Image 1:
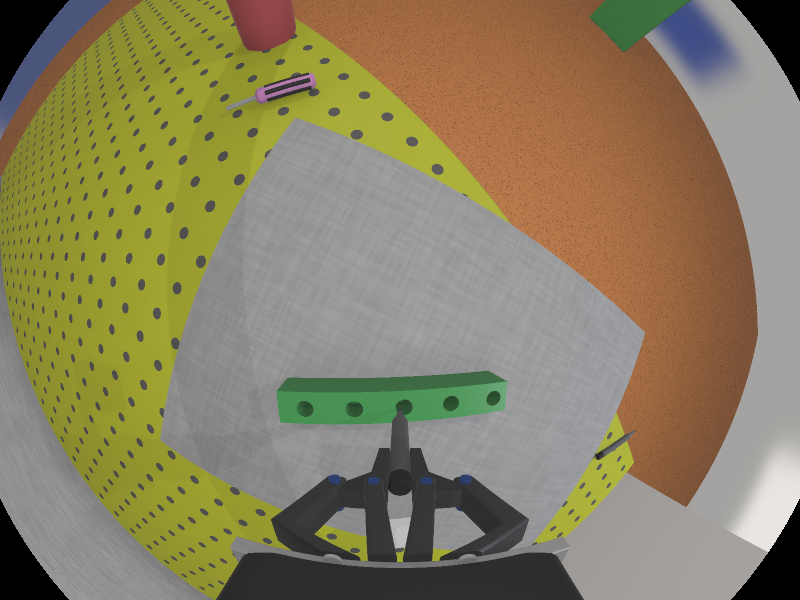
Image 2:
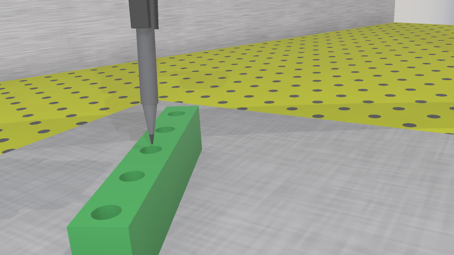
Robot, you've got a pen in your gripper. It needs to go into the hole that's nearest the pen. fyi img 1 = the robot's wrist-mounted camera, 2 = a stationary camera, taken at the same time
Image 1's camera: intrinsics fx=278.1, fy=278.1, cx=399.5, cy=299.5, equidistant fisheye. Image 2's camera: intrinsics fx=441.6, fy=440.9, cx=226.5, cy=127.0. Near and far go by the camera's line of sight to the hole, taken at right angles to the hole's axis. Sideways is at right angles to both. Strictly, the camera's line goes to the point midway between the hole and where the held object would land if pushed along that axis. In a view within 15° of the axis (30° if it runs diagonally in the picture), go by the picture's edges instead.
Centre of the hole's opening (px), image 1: (404,407)
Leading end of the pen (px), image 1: (399,408)
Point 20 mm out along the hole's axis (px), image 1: (409,419)
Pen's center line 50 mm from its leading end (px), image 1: (399,443)
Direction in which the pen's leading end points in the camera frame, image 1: [0.00, 0.00, 1.00]
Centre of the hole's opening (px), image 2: (150,149)
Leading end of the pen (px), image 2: (152,144)
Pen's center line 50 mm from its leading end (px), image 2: (146,53)
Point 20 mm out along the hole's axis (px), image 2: (146,115)
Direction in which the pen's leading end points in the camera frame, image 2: [0.03, 0.98, 0.17]
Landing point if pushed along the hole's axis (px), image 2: (152,147)
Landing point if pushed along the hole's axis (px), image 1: (399,407)

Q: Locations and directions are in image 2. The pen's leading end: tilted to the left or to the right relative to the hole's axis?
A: Left

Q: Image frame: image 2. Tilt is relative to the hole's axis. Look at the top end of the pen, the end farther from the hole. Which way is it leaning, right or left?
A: Right

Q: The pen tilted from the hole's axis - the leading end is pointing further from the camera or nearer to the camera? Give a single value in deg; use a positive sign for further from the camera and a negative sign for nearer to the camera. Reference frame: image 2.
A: -8

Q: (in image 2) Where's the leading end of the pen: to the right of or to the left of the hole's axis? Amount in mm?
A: Right, 1.1 mm

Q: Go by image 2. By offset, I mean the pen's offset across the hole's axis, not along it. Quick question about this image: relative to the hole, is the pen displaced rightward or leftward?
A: It's displaced rightward.

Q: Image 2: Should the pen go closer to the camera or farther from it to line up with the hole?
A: Closer

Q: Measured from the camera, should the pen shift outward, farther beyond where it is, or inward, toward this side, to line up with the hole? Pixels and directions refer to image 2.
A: Inward

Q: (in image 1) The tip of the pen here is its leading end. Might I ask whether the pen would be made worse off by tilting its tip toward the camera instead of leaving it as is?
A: No

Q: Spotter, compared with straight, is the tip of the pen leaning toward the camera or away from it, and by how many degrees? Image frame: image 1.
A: Away from the camera, 3°
